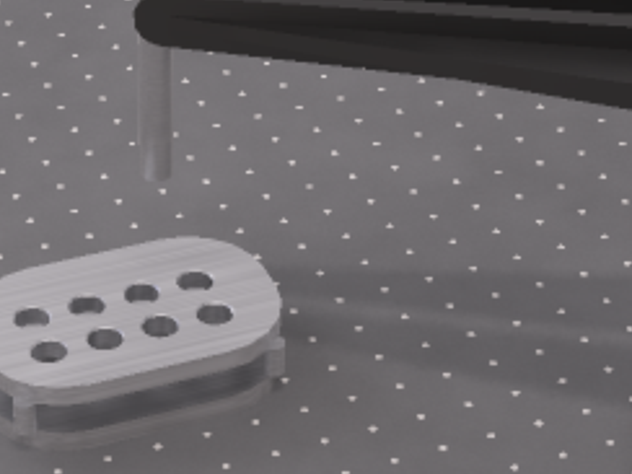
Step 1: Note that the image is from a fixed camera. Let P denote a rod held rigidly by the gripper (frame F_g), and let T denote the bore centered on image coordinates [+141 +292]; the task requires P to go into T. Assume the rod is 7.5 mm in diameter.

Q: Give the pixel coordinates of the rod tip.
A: [156, 171]
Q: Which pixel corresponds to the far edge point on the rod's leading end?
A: [156, 162]
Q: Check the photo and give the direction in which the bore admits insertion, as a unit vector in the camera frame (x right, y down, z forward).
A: [0.02, 0.80, 0.61]
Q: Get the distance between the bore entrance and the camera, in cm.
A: 58.9 cm
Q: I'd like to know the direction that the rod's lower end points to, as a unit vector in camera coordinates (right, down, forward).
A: [0.01, 0.78, 0.63]
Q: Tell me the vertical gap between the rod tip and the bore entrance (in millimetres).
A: 27.0 mm
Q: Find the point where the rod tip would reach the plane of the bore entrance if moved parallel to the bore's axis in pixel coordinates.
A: [159, 270]
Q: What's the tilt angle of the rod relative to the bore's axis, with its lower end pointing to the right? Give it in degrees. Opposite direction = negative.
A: -1
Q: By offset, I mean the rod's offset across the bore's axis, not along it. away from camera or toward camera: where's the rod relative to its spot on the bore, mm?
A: away from camera, 8.2 mm
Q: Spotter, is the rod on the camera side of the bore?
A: No
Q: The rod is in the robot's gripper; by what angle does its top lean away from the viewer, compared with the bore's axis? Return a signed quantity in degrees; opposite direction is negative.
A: -2
